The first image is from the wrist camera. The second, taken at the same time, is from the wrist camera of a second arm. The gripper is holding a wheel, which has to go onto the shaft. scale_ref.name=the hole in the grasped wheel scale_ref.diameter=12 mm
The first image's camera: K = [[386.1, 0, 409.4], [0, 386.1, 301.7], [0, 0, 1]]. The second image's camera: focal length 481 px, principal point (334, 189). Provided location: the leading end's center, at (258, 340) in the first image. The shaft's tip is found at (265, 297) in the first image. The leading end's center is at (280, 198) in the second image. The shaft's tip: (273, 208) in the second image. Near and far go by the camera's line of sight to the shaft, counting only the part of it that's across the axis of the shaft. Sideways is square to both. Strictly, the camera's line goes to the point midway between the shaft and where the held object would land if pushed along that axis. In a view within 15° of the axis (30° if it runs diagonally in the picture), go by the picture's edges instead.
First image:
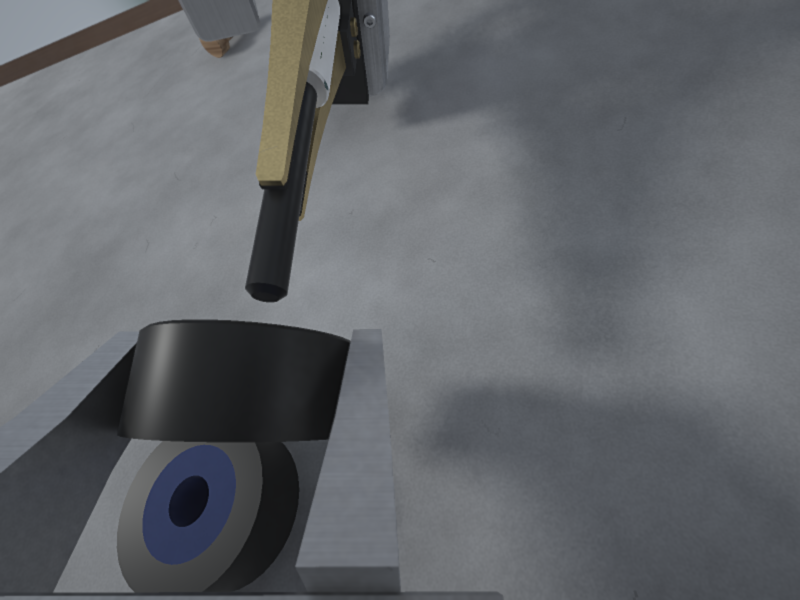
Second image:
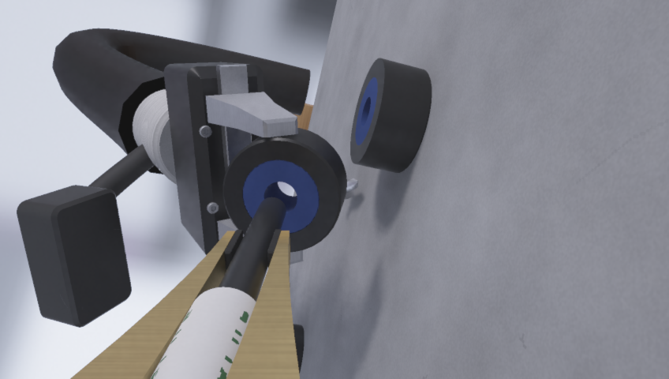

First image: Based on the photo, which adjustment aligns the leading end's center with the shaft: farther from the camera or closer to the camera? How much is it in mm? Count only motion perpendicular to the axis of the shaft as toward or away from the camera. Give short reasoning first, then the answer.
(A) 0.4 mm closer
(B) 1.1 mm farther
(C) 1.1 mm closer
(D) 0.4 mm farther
The first image: leading end at (258, 340), shaft at (265, 297)
The second image: leading end at (280, 198), shaft at (273, 208)
Let g be the gap along the axis, d the offset away from the first image's camera, and s the offset to the right in the first image
s ≈ 0.2 mm
In the first image it looks 9.5 mm out along the axis: 0.94 g + 0.35 d = 9.5
In the second image it looks 0.9 mm across the axis (right is positive): 0.68 d + 0.74 s = 0.9
Solving: g = 9.7 mm, d = 1.1 mm
=> C

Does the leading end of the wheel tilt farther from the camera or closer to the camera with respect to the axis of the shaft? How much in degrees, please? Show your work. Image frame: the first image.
Leading end at (258, 340)
10 mm back along its center line: (252, 387)
If it were straight, that would be at (250, 387)
The difference has a component of 0.8 px farther from the camera
At about 0.72 px/mm, that's 0.8 / 0.72 = 1.1 mm
Its rear end leans asin(1.1 / 10) = 6° that way, so its leading end points closer to the camera
=> 6 deg closer

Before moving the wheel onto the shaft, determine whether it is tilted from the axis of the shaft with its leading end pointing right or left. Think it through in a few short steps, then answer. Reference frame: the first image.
Leading end at (258, 340)
10 mm back along its center line: (252, 387)
If it were straight, that would be at (250, 387)
The difference has a component of 2.0 px right
At about 5.11 px/mm, that's 2.0 / 5.11 = 0.4 mm
Its rear end leans asin(0.4 / 10) = 2° that way, so its leading end points left
=> left
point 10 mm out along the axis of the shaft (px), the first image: (257, 340)
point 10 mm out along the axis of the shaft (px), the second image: (277, 198)
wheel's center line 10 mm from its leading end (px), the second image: (287, 189)
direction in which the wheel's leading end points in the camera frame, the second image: [-0.14, 0.32, -0.94]
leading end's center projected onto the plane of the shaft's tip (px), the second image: (276, 207)
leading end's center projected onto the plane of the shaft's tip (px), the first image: (265, 299)

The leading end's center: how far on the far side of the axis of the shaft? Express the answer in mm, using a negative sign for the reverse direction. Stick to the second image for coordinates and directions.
-0.8

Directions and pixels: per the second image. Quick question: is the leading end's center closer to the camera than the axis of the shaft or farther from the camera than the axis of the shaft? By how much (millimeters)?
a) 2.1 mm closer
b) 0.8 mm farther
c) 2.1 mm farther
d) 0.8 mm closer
d

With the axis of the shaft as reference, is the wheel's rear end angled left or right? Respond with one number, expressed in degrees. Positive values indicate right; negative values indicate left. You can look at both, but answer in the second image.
6

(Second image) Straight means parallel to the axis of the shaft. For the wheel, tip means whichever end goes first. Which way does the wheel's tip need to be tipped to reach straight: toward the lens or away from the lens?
Toward the lens, by 3°.
